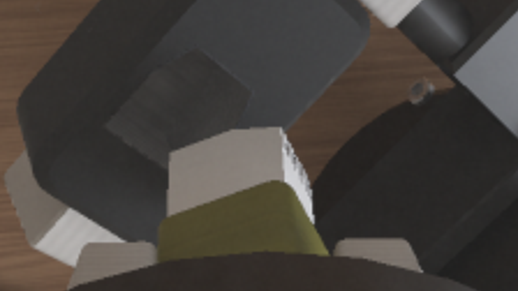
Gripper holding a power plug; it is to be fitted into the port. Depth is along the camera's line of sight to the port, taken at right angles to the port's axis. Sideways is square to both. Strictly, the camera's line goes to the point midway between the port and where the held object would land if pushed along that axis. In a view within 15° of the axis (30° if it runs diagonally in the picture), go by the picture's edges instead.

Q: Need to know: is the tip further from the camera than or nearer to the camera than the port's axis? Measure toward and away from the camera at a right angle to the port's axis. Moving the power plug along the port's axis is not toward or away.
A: further
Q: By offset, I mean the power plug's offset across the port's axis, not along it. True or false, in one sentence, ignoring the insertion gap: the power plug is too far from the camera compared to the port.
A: True, it is too far from the camera.
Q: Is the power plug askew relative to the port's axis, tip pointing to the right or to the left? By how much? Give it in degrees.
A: 17 deg right
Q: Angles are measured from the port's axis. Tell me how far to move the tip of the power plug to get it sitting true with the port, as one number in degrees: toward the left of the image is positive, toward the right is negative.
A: 17°
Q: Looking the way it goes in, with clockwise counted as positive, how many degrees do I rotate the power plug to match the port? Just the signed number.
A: -20
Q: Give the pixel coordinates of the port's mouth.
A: [185, 113]
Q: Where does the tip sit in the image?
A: [244, 172]
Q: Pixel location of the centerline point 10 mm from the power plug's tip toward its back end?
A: [245, 223]
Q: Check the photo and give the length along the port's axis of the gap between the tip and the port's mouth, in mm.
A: 4.1
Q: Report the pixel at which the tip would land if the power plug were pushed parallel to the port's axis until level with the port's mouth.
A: [235, 156]
